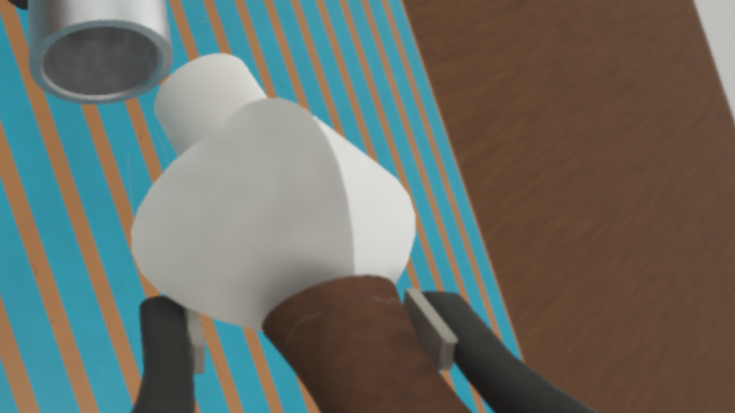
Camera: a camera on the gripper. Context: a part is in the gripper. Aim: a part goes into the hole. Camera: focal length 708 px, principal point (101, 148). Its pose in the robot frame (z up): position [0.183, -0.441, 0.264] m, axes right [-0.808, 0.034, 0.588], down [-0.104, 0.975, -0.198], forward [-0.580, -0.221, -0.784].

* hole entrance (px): (101, 65)
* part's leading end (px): (198, 88)
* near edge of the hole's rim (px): (93, 29)
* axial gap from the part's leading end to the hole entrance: 0.39 cm
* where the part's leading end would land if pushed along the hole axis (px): (196, 72)

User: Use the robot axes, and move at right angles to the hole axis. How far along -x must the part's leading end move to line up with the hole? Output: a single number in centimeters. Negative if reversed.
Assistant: -1.80

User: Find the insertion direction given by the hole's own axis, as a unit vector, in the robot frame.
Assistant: [-0.13, -0.96, -0.25]

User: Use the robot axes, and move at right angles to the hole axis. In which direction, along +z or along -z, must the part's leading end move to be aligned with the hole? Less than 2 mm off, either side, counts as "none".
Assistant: -z

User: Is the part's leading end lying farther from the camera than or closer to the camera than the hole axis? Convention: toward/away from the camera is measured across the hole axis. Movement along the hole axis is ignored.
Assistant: farther

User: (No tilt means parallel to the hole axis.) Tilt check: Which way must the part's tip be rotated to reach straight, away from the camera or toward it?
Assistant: The tip must be rotated 4° toward the camera.

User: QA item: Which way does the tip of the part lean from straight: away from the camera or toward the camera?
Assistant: The tip leans 4° away from the camera.

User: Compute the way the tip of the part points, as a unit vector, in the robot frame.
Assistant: [0.05, -0.87, -0.48]

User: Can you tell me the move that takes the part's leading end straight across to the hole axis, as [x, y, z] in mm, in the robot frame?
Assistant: [18.0, -0.5, -7.7]

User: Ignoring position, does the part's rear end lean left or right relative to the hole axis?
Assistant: right

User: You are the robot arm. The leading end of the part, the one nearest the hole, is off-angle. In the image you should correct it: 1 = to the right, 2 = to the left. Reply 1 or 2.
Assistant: 1
